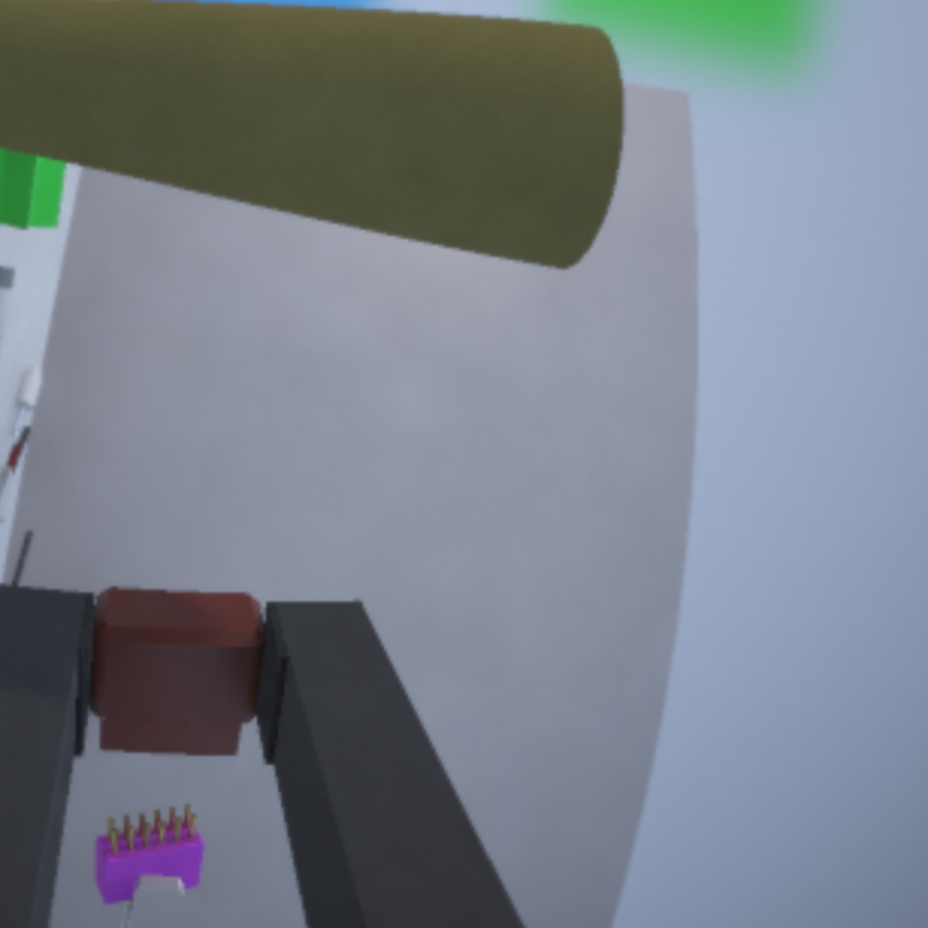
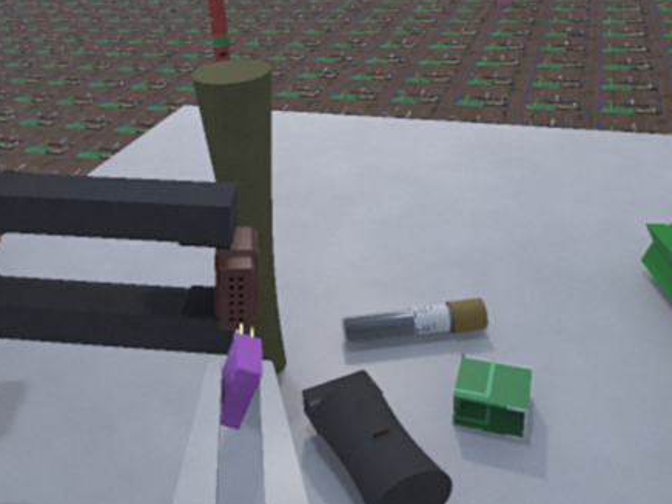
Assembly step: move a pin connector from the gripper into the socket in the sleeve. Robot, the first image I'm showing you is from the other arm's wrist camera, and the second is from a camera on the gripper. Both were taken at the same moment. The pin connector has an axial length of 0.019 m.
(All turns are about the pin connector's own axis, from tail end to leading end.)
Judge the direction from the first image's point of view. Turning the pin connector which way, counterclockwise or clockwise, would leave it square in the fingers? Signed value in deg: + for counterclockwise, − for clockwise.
-19
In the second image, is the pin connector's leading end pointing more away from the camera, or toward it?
Away
